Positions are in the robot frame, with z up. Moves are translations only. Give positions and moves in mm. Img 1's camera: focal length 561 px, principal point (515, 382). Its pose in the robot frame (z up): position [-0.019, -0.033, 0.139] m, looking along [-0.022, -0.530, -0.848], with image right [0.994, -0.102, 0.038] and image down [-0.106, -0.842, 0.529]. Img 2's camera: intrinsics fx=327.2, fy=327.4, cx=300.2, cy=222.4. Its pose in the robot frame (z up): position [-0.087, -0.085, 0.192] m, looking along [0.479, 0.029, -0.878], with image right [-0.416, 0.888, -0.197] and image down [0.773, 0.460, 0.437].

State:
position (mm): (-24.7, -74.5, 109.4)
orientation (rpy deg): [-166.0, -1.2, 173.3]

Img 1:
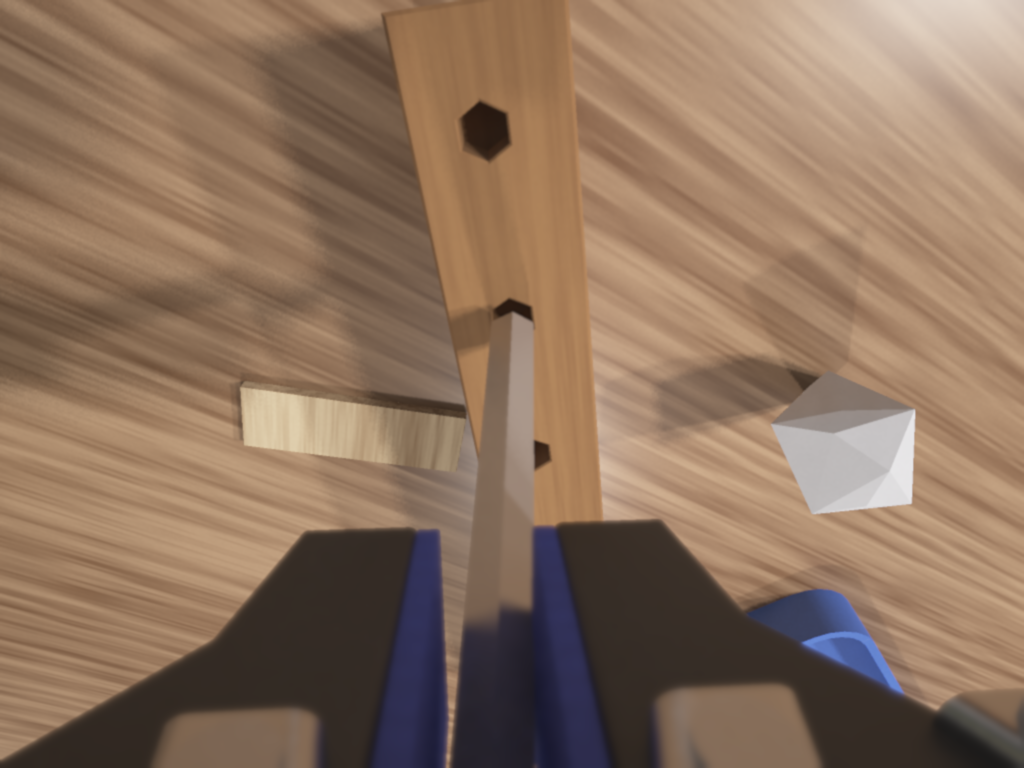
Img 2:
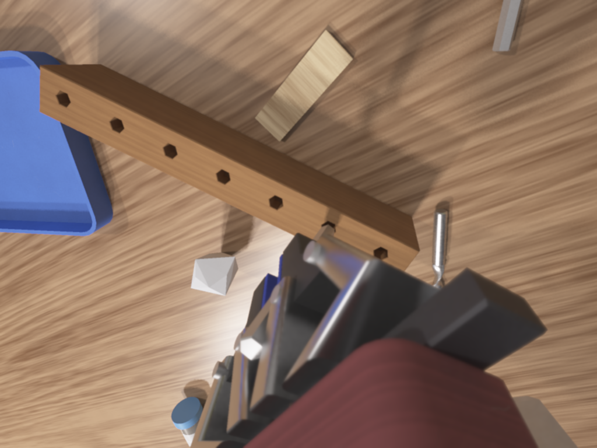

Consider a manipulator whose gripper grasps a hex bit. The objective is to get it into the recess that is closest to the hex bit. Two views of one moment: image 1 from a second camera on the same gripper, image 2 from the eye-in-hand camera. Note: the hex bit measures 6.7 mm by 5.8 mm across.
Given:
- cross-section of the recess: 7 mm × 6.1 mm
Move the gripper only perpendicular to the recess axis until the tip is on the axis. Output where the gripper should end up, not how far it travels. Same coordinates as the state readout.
(-24.7, -74.5, 109.4)

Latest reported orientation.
[-166.0, -1.2, 173.3]

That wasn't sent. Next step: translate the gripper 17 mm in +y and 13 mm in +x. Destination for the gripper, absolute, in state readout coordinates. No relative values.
(-11.7, -57.5, 109.4)
